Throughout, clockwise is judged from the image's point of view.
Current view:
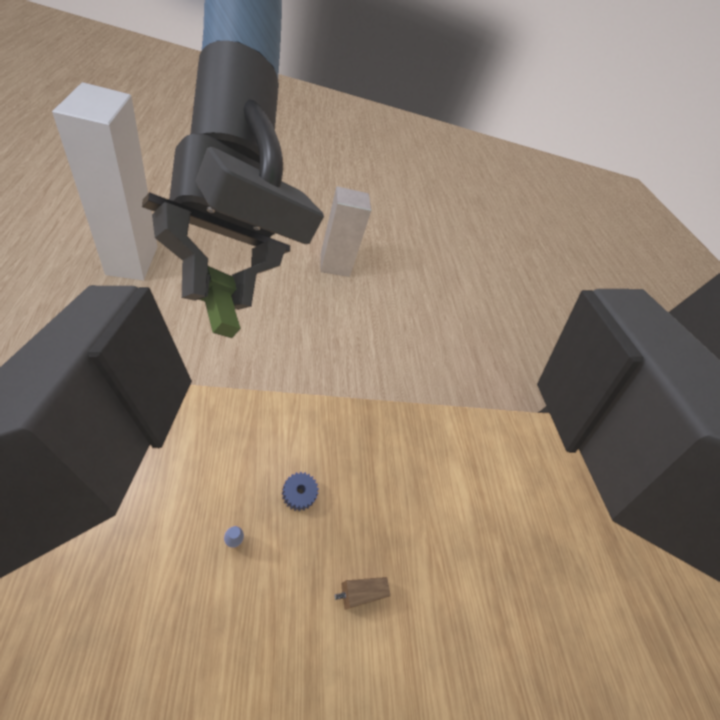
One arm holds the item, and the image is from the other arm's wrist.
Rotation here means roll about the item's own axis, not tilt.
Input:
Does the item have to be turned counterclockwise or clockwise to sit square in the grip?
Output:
Counterclockwise
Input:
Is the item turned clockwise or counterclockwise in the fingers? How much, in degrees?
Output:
Clockwise, 9 deg
